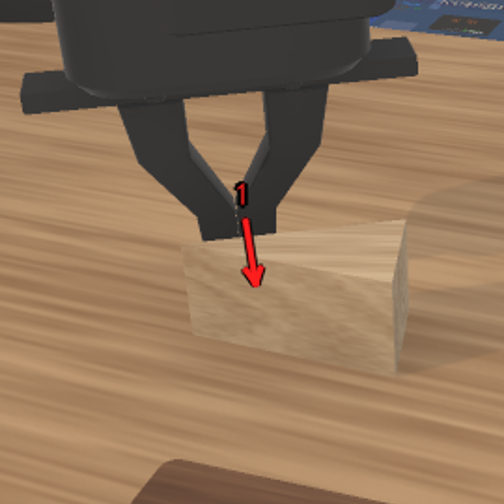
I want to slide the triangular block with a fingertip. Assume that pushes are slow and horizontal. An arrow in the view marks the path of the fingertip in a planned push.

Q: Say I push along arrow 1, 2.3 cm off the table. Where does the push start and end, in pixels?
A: From (245, 220) to (255, 283)

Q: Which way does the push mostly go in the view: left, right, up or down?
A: down

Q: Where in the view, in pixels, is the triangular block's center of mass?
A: (328, 294)

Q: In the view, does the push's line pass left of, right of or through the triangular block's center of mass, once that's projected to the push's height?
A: Left of it

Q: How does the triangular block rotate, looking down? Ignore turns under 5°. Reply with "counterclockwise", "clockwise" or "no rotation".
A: counterclockwise
